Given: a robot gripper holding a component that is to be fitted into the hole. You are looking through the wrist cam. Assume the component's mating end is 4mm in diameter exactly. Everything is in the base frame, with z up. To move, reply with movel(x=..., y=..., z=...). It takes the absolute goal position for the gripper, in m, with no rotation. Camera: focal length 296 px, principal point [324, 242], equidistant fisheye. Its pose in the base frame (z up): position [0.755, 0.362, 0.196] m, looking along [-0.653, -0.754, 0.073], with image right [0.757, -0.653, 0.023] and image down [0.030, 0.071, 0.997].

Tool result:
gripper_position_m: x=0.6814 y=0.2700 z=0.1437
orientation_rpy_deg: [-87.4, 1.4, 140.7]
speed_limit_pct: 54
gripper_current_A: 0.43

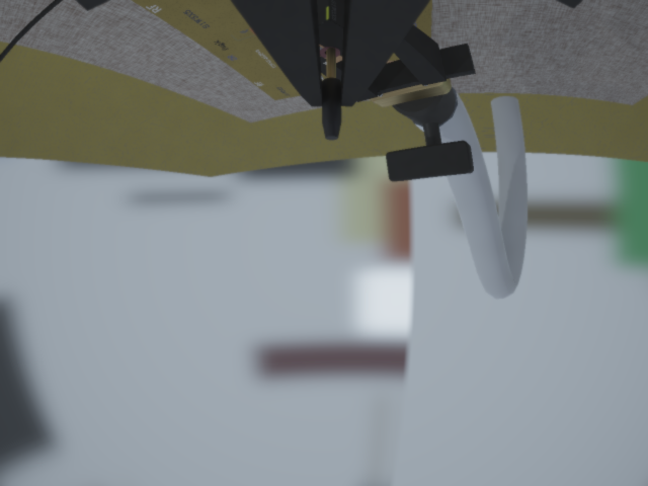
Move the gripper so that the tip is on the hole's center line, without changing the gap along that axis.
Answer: movel(x=0.6788, y=0.2680, z=0.1438)
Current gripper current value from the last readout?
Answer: 0.43 A
